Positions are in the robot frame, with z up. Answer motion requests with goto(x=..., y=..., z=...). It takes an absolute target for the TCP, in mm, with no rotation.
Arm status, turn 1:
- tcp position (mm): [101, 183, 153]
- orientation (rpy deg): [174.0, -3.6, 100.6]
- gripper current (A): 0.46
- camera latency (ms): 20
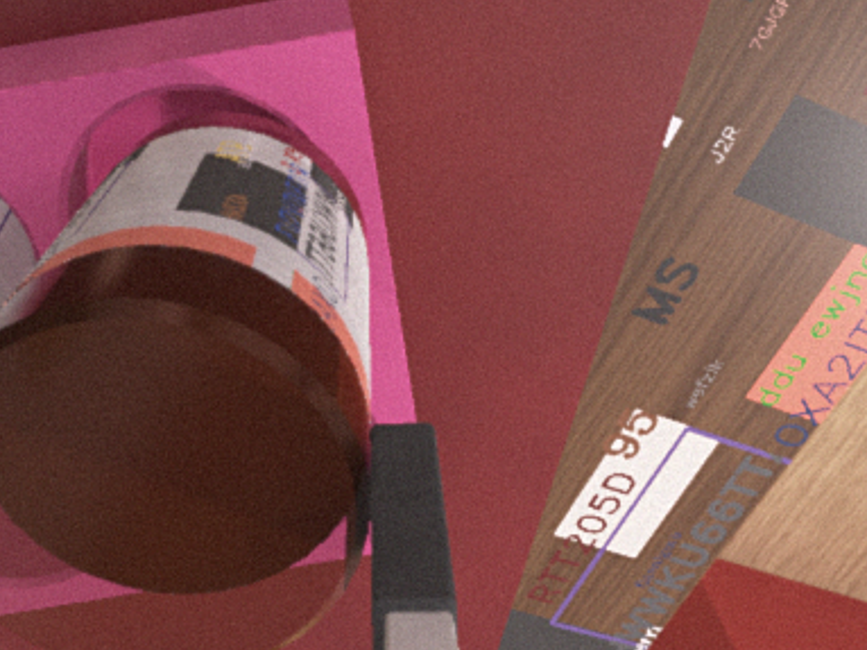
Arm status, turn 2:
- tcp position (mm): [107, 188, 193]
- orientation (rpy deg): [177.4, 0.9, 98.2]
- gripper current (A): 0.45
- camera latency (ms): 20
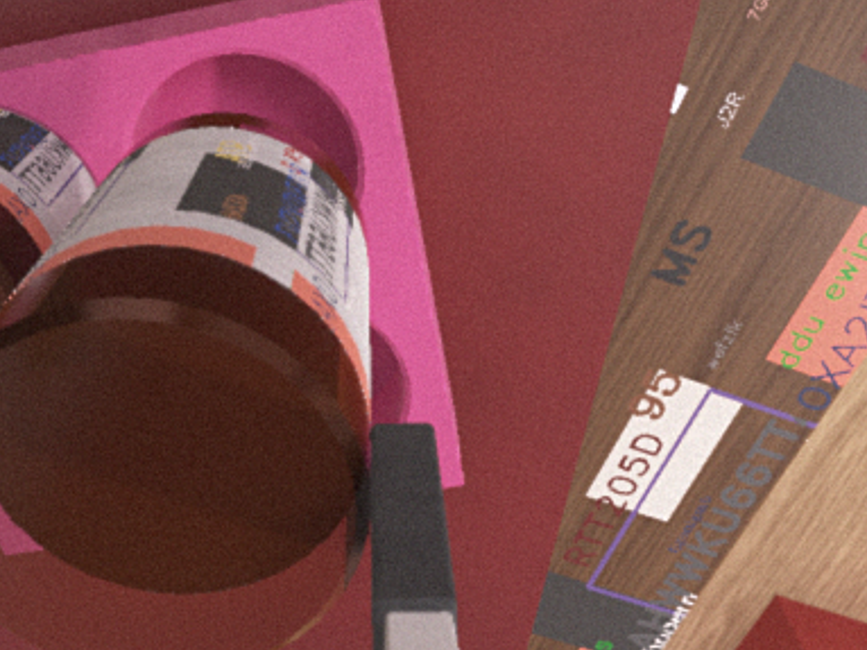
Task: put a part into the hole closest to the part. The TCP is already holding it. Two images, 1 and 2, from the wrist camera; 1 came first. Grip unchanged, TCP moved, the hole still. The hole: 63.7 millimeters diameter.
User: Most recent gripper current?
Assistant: 0.45 A
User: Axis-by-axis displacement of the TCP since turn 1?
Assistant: [6, 5, 40]
